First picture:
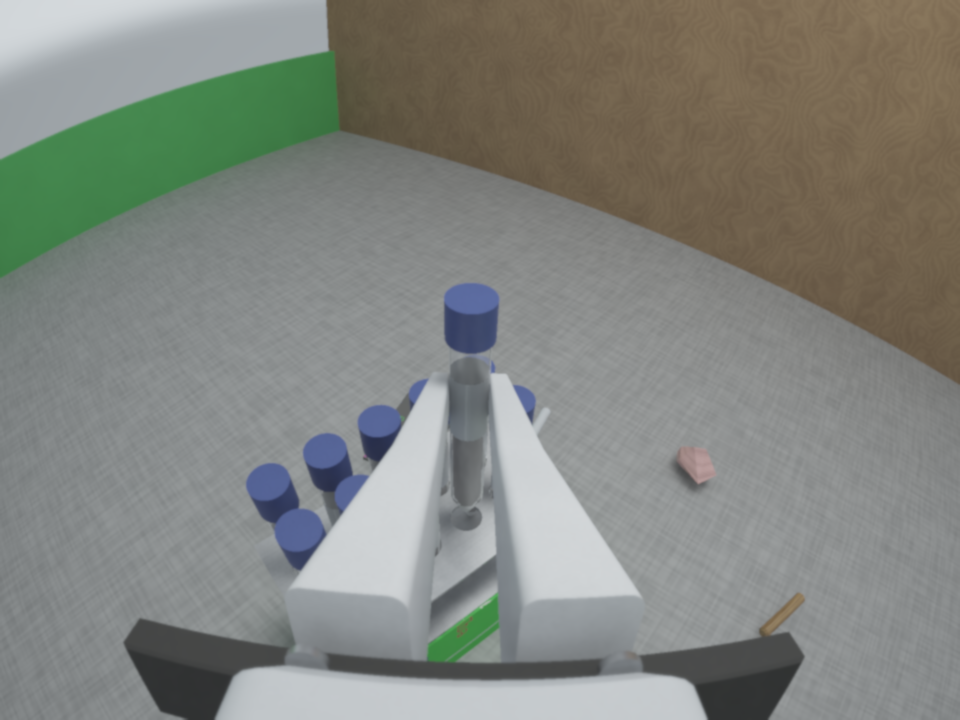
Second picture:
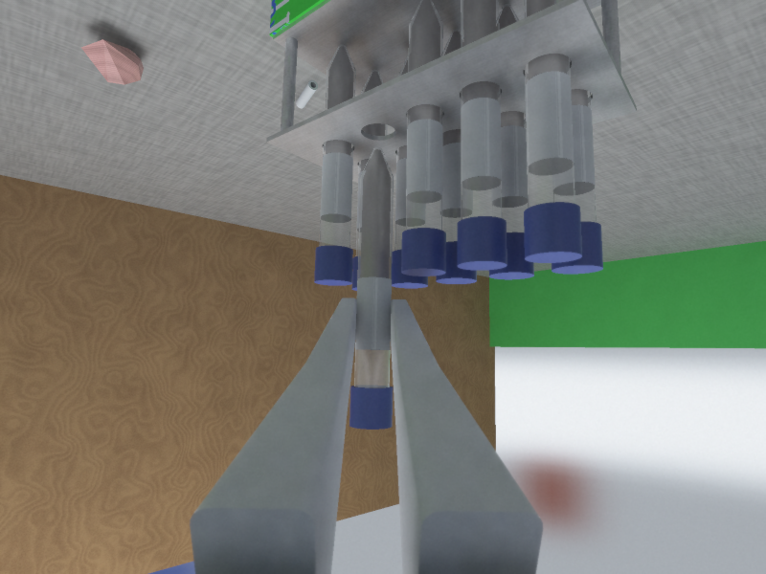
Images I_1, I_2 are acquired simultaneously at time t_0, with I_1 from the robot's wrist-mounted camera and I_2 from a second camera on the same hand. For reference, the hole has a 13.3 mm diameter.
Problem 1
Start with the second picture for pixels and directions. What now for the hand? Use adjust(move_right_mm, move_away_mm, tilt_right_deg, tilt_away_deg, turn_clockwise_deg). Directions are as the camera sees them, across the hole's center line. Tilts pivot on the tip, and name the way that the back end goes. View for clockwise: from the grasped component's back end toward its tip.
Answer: adjust(0.0, 0.0, 0, 0, 0)

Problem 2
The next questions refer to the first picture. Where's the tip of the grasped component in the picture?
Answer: (466, 508)

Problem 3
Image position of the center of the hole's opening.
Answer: (466, 517)

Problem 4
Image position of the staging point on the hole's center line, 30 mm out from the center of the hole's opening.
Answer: (467, 475)

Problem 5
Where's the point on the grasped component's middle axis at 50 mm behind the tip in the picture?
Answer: (468, 427)

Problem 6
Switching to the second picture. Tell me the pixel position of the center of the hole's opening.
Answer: (378, 132)

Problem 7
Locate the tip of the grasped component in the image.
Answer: (377, 148)

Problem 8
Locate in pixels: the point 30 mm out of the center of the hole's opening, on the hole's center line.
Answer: (376, 208)

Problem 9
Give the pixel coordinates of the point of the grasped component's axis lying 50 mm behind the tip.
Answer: (374, 279)

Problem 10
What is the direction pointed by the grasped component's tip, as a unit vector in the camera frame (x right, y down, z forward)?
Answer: [0.02, -0.99, 0.14]

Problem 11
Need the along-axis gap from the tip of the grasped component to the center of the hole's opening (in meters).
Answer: 0.0067 m

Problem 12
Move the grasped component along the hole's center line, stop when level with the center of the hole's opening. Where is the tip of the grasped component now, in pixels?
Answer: (378, 132)

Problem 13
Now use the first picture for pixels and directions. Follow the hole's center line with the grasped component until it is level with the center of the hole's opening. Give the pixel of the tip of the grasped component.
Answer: (466, 517)
